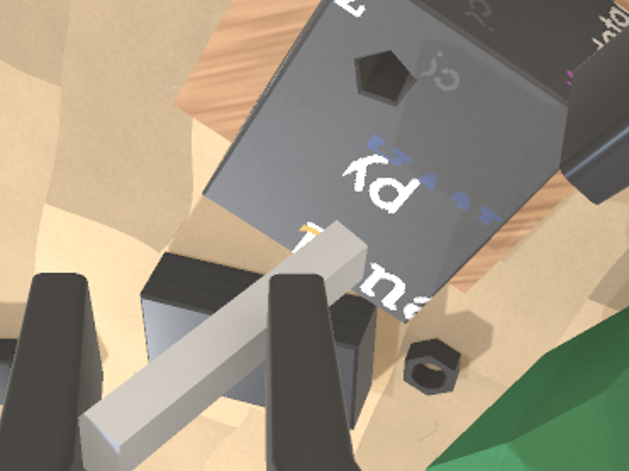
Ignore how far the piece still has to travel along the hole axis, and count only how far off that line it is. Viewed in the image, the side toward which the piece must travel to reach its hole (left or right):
Left
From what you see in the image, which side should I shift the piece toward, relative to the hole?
The left
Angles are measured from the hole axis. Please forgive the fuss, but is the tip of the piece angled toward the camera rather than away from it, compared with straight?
No
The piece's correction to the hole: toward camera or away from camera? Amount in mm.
Away from camera, 4 mm.
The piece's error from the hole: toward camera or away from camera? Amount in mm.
Toward camera, 4 mm.
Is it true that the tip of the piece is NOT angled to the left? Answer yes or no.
yes
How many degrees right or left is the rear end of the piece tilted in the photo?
19° left.
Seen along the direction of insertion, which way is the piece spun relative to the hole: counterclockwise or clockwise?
It's spun counterclockwise.
